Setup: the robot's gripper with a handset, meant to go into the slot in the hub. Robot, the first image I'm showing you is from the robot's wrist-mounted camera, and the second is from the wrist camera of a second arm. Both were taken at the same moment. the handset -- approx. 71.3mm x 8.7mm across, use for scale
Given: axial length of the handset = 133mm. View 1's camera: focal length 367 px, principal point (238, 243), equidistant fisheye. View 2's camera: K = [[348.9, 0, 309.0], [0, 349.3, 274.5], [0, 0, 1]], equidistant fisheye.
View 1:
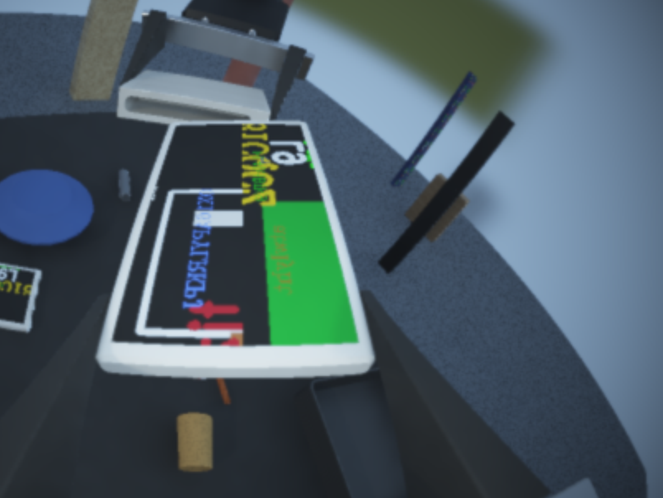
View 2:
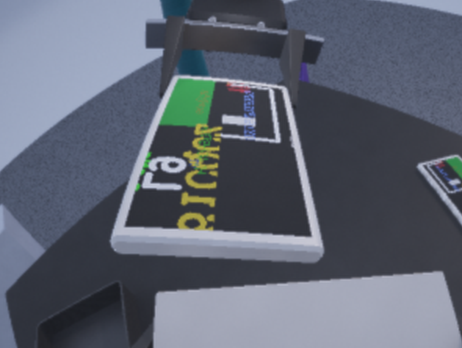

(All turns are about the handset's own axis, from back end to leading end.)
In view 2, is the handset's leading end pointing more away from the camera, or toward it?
Toward
